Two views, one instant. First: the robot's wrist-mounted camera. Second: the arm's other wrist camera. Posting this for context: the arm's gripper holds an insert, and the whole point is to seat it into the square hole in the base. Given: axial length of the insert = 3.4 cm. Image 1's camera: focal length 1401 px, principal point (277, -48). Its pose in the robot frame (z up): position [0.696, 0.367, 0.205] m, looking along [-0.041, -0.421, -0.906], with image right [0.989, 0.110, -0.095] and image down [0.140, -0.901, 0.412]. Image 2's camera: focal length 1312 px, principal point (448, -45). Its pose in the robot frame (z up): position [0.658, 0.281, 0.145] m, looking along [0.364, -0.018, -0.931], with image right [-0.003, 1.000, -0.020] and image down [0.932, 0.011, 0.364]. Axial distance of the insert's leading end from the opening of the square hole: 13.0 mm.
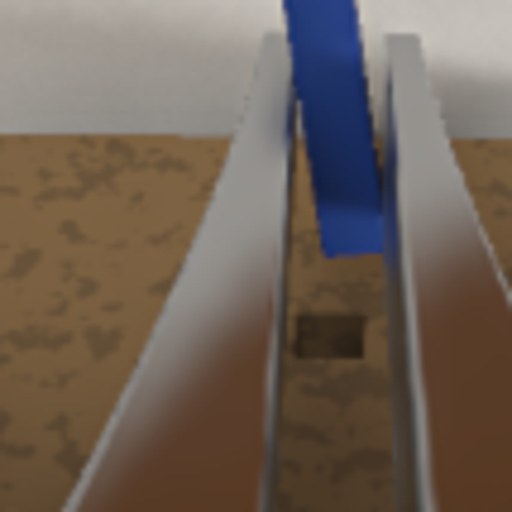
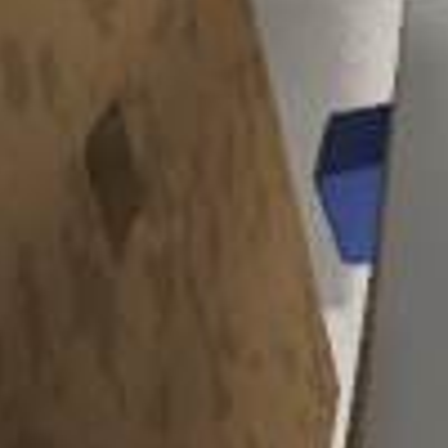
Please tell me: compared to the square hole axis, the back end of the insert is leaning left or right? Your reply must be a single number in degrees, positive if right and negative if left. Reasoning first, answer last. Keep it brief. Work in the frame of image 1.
Tip at (355, 237)
20 mm back along its center line: (333, 88)
If it were straight, that would be at (350, 84)
The difference has a component of 17.5 px left
At about 9.26 px/mm, that's 17.5 / 9.26 = 1.9 mm
Its back end leans asin(1.9 / 20) = 5° that way, so its tip points right
So: -5

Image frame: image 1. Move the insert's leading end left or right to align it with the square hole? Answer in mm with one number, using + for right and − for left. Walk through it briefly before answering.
Tip at (355, 237), square hole at (328, 333)
Gap along the axis ≈ 13.0 mm
Pushed straight in, it lands at (358, 329)
Its miss has a component of 29.7 px right
Scale that way ≈ 8.5 px/mm
Offset = 29.7 / 8.5 = 3.5 mm
So: -3.5

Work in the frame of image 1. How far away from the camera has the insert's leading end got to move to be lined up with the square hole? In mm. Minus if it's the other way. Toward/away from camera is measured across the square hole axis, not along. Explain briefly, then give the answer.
Image 1: tip at (355, 237), square hole at (328, 333)
Image 2: tip at (333, 190), square hole at (119, 176)
Let g be the gap along the axis, d the offset away from image 1's camera, and s the offset to the right in image 1
s ≈ 3.5 mm
In image 1 it looks 10.4 mm out along the axis: 0.77 g + 0.63 d - 0.01 s = 10.4
In image 2 it looks 2.6 mm across the axis (down is positive): -0.55 d + 0.84 s = 2.6
Solving: g = 13.0 mm, d = 0.6 mm
So: -0.6

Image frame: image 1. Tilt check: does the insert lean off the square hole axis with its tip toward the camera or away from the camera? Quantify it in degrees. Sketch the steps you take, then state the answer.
If it were straight, the insert would be seen about 54° from end-on
It's seen about 53° from end-on
Its back end leans 54 - 53 = 1° toward the camera, so its tip points away from the camera
So: Away, 1°
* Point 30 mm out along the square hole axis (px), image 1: (319, 112)
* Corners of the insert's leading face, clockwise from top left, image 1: (327, 222), (382, 217), (384, 253), (326, 258)
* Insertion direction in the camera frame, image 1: [0.05, 0.91, 0.41]
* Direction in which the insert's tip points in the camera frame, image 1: [0.14, 0.89, 0.43]
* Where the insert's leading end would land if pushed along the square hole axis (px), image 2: (136, 215)

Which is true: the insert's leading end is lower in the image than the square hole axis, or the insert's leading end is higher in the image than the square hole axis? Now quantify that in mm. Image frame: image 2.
Lower, 2.6 mm
